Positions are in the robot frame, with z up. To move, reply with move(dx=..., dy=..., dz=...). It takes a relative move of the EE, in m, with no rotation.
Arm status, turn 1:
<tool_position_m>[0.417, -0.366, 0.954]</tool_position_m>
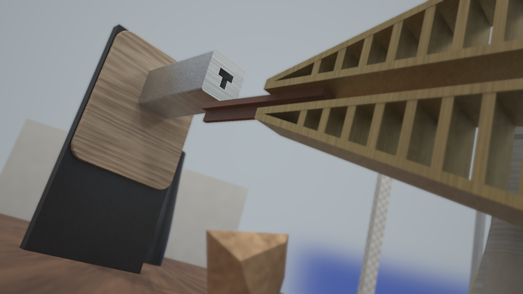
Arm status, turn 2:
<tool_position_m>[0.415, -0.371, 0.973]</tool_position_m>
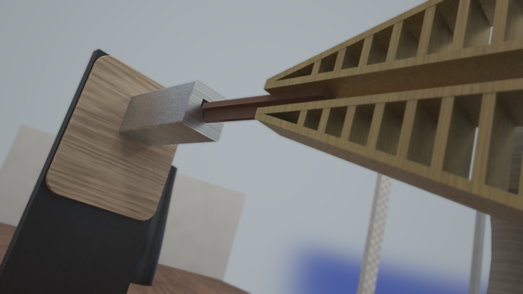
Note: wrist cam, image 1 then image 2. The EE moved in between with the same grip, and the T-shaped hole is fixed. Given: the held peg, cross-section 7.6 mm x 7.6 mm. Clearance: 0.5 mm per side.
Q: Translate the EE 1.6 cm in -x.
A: move(dx=-0.016, dy=0.000, dz=0.000)
